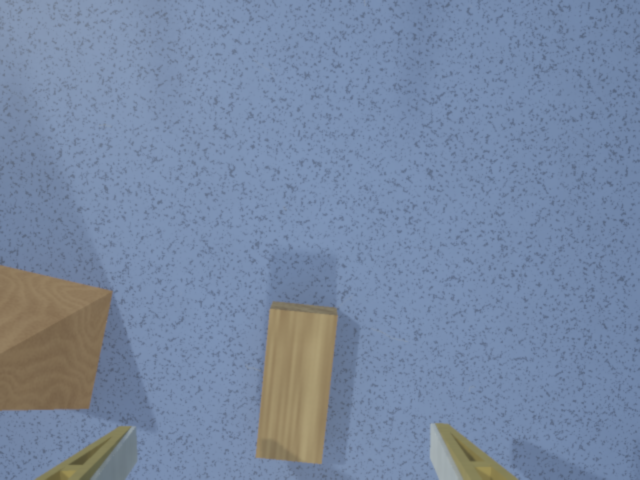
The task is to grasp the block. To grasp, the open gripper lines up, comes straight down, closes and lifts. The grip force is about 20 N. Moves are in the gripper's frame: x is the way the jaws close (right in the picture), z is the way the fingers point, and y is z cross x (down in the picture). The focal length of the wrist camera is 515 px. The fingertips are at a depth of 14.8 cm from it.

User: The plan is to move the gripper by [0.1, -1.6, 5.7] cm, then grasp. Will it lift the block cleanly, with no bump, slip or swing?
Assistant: Yes.

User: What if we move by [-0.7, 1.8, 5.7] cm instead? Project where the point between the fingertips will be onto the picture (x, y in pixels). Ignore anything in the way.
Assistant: [275, 417]

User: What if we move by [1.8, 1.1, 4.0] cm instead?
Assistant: [341, 417]
